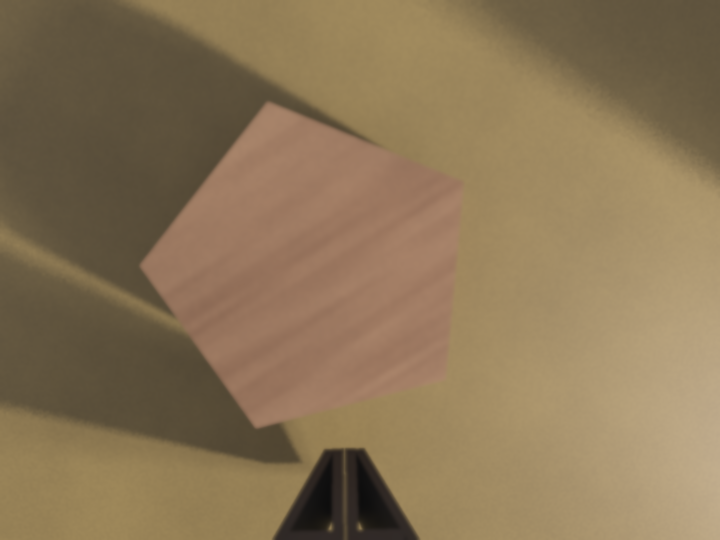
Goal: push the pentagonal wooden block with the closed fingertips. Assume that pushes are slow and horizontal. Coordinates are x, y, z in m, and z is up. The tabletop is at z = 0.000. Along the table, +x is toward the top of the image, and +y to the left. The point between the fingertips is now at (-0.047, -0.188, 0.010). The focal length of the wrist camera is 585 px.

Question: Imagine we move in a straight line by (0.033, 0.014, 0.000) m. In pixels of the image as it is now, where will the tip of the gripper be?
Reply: (270, 321)

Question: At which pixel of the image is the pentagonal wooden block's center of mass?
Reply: (318, 261)

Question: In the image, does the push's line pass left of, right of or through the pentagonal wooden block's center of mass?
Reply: Left of it

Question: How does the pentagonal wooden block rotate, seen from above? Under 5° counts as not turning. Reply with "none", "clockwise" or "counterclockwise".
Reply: clockwise
